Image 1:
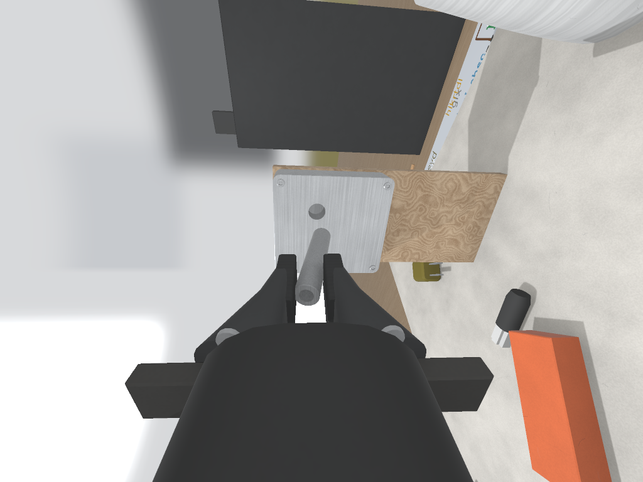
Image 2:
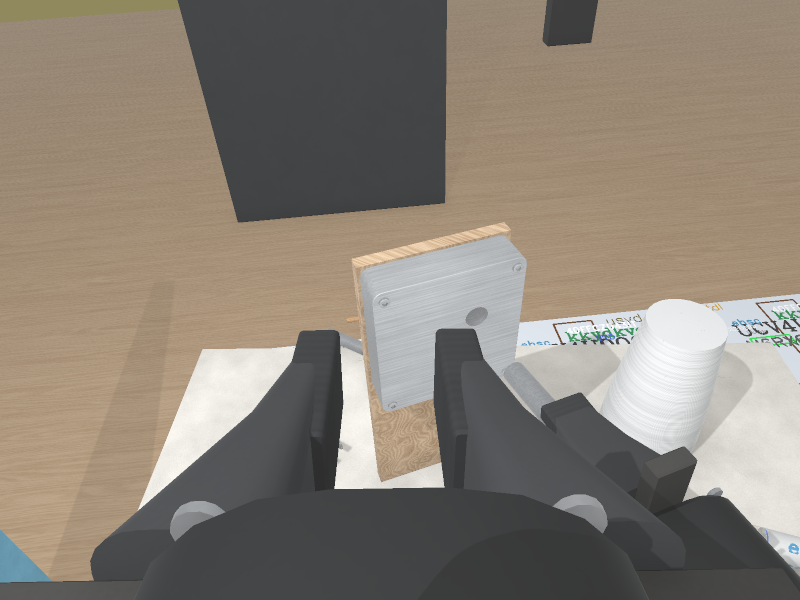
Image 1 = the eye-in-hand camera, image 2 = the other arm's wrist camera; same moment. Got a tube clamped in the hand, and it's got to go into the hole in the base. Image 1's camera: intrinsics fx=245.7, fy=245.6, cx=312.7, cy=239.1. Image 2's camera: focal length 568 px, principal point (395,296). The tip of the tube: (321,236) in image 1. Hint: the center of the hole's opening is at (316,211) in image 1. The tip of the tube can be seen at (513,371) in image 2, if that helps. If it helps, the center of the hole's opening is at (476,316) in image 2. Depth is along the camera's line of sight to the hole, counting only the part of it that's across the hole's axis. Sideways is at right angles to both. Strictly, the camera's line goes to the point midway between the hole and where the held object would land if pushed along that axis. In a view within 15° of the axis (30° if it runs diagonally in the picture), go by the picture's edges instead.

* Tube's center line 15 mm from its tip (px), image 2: (530,390)
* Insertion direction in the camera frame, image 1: [-0.07, -0.44, 0.89]
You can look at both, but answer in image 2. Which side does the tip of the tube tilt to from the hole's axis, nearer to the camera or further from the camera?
Further
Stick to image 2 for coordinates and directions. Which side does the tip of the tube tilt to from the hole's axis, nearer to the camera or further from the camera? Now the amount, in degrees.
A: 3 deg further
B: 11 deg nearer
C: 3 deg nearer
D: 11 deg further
D
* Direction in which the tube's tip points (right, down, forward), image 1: [0.14, -0.44, 0.89]
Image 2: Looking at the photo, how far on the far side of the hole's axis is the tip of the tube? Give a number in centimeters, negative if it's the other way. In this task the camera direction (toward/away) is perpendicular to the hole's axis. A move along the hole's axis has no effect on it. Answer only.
-0.1
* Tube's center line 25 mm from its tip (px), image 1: (316,257)
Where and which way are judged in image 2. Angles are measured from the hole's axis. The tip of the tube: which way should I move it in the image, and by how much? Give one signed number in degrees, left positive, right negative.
-5°
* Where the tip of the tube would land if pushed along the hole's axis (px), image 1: (316,212)
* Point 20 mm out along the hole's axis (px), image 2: (494,342)
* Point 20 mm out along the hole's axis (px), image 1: (319,222)
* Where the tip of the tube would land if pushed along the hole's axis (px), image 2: (476,316)
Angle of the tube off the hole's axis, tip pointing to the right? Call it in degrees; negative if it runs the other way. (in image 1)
12
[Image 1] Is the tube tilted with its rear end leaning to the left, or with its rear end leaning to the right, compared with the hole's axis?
Left
